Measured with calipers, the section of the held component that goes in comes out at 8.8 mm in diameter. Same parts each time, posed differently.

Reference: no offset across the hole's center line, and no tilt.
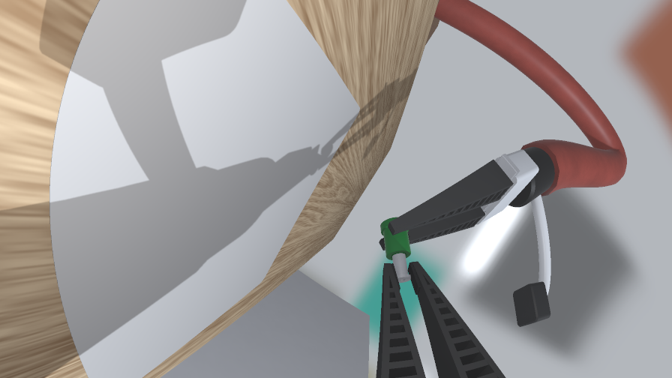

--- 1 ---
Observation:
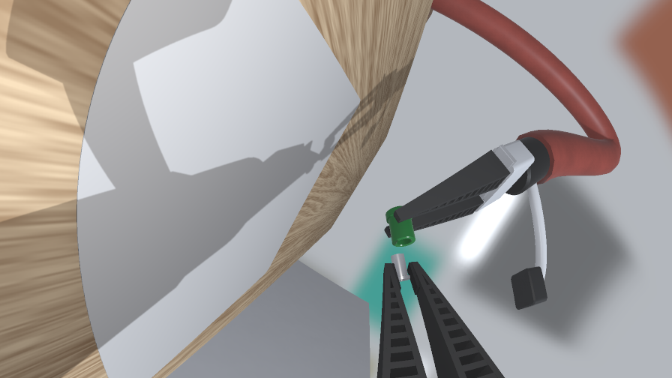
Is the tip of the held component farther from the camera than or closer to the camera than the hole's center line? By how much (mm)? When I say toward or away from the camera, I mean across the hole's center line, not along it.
Closer, 7.5 mm
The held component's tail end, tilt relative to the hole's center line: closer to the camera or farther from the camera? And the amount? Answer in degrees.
Farther, 7°
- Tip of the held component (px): [397, 255]
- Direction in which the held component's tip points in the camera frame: [-0.11, -0.86, 0.49]
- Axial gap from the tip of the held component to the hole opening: 11.2 mm

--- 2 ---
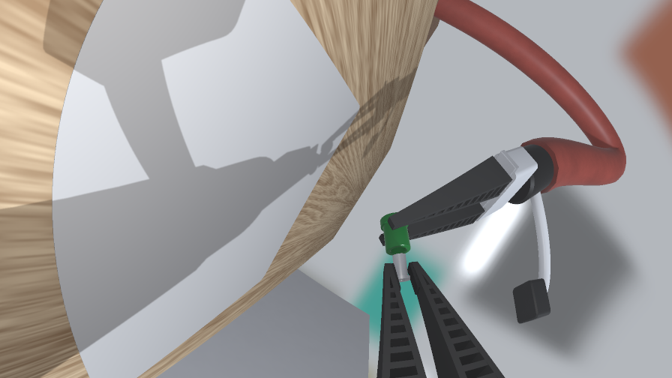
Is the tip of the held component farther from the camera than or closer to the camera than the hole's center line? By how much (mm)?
Farther, 0.2 mm
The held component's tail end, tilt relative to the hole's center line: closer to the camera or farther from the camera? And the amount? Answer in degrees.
Farther, 6°
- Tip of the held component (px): [398, 255]
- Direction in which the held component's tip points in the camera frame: [-0.01, -0.84, 0.54]
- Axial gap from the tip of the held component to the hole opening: 3.3 mm

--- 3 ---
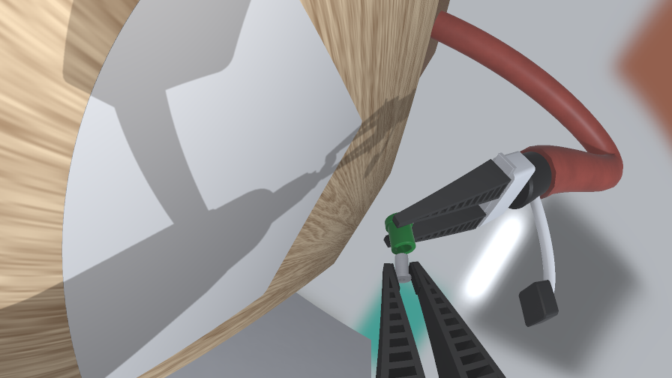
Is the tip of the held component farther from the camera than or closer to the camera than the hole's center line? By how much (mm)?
Farther, 1.3 mm
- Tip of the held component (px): [401, 256]
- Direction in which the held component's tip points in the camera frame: [0.11, -0.72, 0.68]
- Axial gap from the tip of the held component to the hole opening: 4.3 mm

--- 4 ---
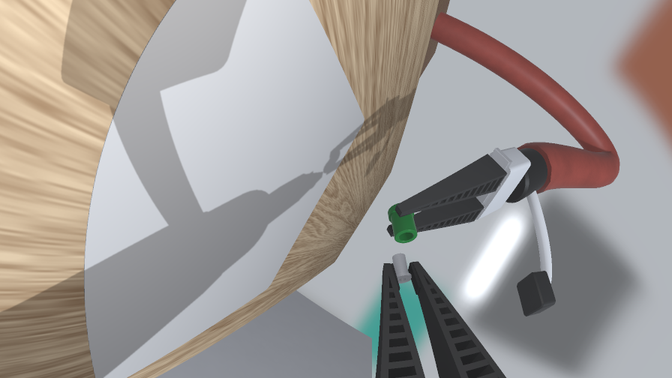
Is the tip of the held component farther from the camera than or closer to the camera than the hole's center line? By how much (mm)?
Closer, 3.4 mm
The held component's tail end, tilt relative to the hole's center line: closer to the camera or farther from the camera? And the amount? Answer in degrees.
Closer, 1°
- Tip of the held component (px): [398, 256]
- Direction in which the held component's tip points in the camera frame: [-0.01, -0.69, 0.72]
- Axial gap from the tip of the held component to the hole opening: 16.1 mm

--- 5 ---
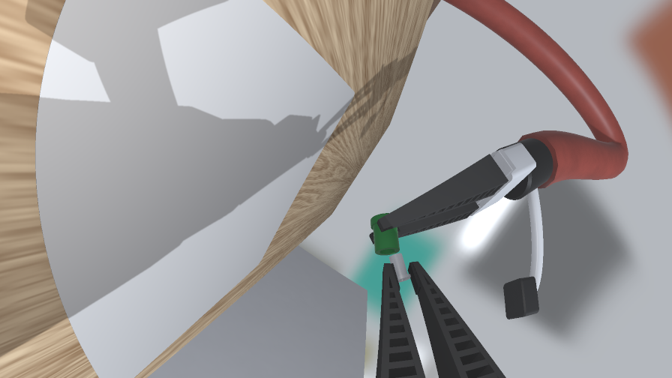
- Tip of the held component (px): [395, 255]
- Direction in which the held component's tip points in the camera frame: [-0.17, -0.81, 0.56]
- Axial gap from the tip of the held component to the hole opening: 3.8 mm

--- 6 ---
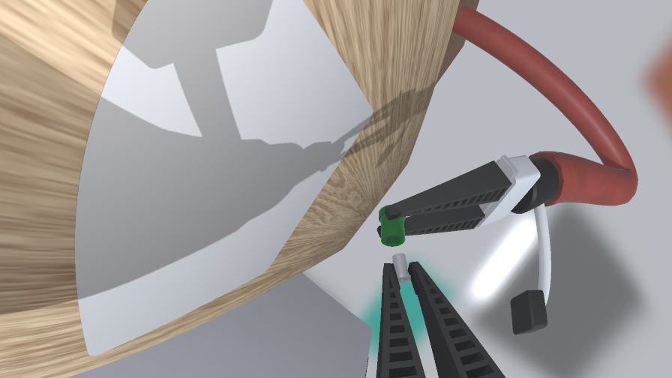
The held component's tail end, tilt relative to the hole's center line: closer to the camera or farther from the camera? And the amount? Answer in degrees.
Farther, 4°
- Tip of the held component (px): [398, 255]
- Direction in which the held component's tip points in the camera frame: [-0.01, -0.78, 0.63]
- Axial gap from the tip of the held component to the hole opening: 11.6 mm

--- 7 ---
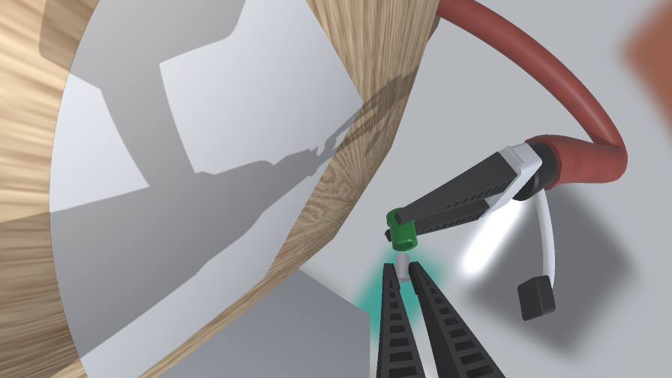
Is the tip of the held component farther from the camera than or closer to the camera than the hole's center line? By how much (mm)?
Farther, 4.2 mm
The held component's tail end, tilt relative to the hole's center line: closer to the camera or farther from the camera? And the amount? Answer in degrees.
Farther, 1°
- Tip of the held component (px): [402, 255]
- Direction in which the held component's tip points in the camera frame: [0.15, -0.81, 0.56]
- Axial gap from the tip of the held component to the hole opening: 4.4 mm
